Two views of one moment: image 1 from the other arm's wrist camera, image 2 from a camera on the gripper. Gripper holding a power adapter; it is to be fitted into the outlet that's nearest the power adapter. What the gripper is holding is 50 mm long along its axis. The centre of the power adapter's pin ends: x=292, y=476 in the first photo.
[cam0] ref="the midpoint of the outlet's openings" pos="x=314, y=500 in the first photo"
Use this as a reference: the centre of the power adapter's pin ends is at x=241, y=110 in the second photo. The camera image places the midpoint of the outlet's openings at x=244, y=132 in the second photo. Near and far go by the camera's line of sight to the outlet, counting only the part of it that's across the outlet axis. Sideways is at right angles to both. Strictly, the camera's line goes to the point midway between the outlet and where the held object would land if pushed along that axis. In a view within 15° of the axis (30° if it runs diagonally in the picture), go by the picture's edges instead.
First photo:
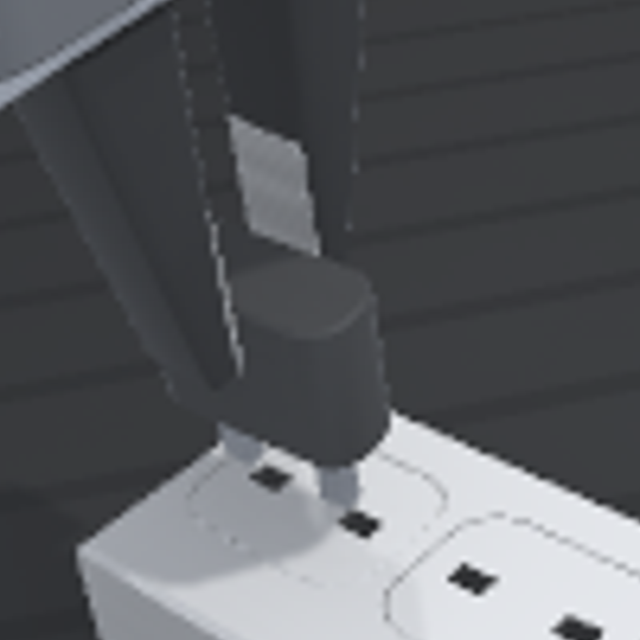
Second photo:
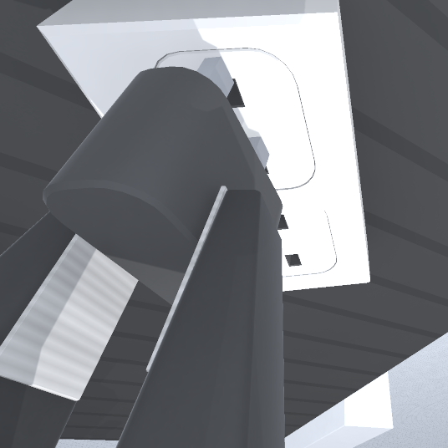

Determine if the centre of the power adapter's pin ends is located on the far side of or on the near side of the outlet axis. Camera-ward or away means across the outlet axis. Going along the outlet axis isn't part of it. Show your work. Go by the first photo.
The first photo: tip at x=292, y=476, outlet at x=314, y=500
The second photo: tip at x=241, y=110, outlet at x=244, y=132
Let g be the gap along the axis, d the offset away from the first photo's camera, and s the offset to the right in the first photo
s ≈ -3.3 mm
In the first photo it looks 4.8 mm out along the axis: 0.77 g + 0.64 d = 4.8
In the second photo it looks -4.9 mm out along the axis: 0.57 g - 0.8 d + 0.17 s = -4.9
Solving: g = 1.1 mm, d = 6.2 mm
Answer: far side

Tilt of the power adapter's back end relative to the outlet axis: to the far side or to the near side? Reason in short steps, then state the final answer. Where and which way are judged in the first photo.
Tip at x=292, y=476
30 mm back along its center line: x=267, y=358
If it were straight, that would be at x=273, y=343
The difference has a component of 12.9 px to the near side
At about 3.31 px/mm, that's 12.9 / 3.31 = 3.9 mm
Its back end leans asin(3.9 / 30) = 7° that way, so its tip points to the far side
Answer: near side

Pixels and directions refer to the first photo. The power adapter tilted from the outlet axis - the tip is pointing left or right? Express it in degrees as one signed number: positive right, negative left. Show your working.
Tip at x=292, y=476
30 mm back along its center line: x=267, y=358
If it were straight, that would be at x=273, y=343
The difference has a component of 7.6 px left
At about 5.78 px/mm, that's 7.6 / 5.78 = 1.3 mm
Its back end leans asin(1.3 / 30) = 2° that way, so its tip points right
Answer: +2

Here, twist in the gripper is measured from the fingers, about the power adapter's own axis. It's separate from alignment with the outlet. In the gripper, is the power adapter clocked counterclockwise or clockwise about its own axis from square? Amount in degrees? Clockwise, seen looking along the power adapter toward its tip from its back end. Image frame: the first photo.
counterclockwise, 6 deg

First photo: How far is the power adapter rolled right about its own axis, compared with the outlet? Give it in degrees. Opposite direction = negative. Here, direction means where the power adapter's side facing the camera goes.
+6

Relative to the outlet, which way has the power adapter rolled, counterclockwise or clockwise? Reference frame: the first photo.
counterclockwise

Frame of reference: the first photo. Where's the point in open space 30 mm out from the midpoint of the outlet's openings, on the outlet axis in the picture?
x=295, y=366

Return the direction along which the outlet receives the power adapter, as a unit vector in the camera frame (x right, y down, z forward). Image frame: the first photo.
[0.01, 0.85, 0.53]

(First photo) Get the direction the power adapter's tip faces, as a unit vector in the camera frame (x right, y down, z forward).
[0.03, 0.77, 0.64]

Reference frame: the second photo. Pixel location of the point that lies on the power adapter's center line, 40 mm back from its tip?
x=189, y=229

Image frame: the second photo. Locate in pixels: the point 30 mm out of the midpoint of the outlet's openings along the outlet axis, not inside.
x=223, y=205

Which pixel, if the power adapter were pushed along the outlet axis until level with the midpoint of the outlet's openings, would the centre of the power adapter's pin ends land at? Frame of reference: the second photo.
x=242, y=108

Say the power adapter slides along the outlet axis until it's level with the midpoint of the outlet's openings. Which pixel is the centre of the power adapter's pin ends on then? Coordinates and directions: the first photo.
x=293, y=481

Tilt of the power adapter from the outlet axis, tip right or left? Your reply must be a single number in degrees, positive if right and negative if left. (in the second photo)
+4
